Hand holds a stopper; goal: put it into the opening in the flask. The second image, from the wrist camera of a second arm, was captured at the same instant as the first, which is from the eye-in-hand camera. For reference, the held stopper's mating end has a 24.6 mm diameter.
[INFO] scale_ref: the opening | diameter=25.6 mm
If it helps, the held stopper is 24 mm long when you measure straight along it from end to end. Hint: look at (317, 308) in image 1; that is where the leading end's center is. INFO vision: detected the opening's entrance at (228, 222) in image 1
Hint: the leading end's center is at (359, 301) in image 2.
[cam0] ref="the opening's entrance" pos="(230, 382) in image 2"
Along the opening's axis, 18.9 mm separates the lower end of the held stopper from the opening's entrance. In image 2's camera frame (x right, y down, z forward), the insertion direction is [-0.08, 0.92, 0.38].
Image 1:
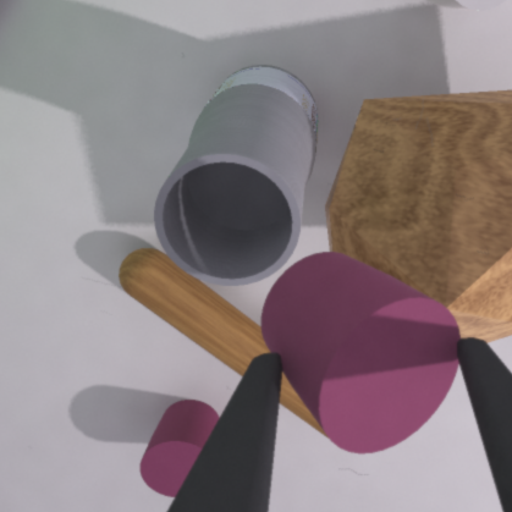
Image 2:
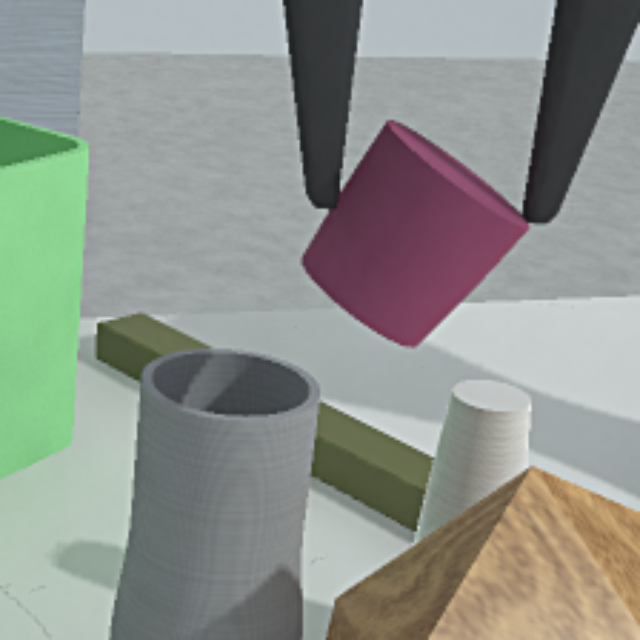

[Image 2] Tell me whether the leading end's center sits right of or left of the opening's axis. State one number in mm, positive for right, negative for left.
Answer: +18

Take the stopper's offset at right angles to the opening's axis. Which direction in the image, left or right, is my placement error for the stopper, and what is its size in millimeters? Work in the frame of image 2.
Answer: Right, 18 mm

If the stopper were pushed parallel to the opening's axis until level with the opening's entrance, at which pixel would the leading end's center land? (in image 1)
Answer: (318, 259)

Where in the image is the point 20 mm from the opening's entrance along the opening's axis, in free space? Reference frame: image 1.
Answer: (211, 270)

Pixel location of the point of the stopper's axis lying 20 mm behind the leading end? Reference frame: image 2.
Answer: (441, 195)

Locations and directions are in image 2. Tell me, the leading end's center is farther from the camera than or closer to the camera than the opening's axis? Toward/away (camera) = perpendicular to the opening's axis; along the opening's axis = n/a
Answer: closer

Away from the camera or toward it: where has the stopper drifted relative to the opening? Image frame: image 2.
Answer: Toward it

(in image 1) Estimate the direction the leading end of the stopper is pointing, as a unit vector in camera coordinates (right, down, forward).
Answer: [-0.55, -0.31, 0.78]

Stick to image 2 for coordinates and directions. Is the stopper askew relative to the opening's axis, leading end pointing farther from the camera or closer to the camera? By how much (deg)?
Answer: closer, 4°

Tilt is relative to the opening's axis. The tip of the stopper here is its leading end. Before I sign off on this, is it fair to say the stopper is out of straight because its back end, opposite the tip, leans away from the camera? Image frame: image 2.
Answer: Yes

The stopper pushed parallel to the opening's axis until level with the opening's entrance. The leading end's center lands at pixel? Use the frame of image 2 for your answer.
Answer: (344, 414)

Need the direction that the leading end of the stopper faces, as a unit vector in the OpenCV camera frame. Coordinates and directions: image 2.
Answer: [-0.57, 0.76, 0.31]

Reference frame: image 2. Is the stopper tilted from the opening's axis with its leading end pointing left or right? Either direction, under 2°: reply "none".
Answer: left

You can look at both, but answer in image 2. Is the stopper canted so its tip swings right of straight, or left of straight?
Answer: Left

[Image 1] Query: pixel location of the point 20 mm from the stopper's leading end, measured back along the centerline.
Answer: (379, 363)
